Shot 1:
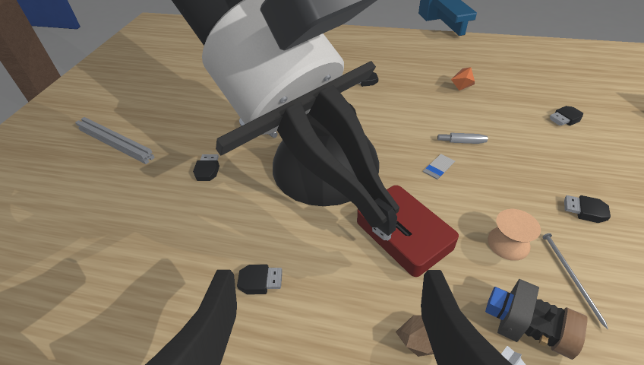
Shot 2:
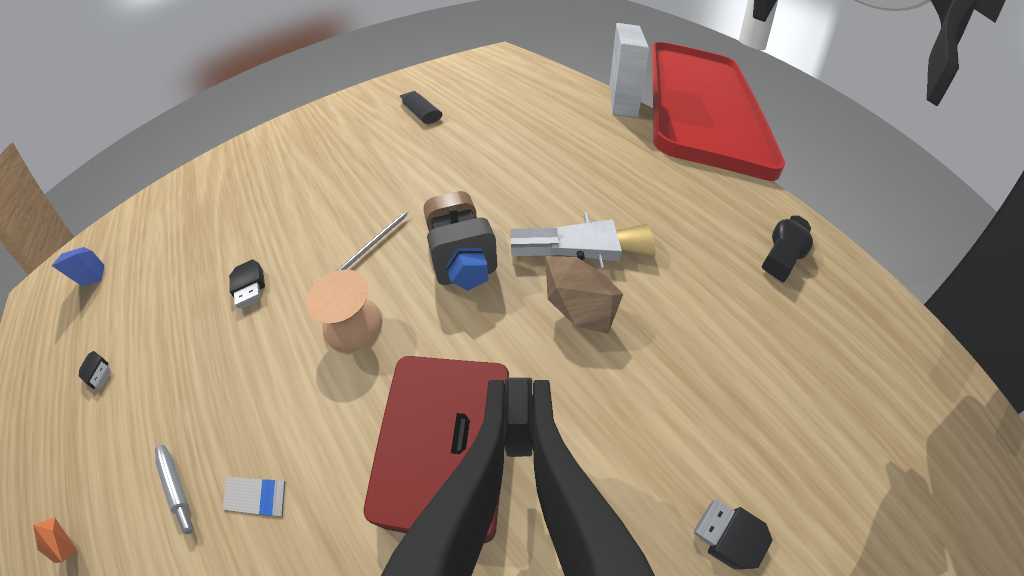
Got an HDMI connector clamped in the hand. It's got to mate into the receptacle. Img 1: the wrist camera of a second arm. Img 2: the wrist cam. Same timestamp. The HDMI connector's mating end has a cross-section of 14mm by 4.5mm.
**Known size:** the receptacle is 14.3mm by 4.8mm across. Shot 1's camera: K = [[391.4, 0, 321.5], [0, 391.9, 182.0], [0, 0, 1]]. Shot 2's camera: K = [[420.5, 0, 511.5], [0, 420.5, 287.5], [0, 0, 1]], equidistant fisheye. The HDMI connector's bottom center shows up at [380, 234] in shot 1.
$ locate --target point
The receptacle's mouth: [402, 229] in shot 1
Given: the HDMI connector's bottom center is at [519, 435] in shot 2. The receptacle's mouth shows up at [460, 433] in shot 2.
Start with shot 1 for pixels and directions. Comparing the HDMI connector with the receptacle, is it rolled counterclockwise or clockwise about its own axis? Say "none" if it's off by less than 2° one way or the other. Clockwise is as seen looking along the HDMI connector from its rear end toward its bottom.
Counterclockwise

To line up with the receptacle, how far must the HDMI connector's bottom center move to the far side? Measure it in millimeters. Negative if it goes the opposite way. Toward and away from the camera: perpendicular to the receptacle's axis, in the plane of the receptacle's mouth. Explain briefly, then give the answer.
Shot 1: bottom at [380, 234], receptacle at [402, 229]
Shot 2: bottom at [519, 435], receptacle at [460, 433]
Let g be the gap along the axis, d the offset away from shot 1's camera, and s the offset to the right in shot 1
s ≈ -13.7 mm
In shot 1 it looks -5.9 mm out along the axis: 0.62 g + 0.79 d + 0.03 s = -5.9
In shot 2 it looks 16.4 mm across the axis (right is positive): -0.97 d - 0.23 s = 16.4
Solving: g = 8.6 mm, d = -13.7 mm
Answer: 13.7
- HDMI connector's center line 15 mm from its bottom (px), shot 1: [381, 218]
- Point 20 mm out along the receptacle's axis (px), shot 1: [405, 210]
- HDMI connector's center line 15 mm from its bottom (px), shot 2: [519, 418]
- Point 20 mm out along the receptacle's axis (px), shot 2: [452, 410]
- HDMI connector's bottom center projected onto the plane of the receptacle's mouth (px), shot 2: [519, 443]
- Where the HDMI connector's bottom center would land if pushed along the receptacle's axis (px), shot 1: [379, 241]

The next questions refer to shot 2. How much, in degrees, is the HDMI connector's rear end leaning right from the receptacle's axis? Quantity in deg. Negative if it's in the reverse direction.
-1
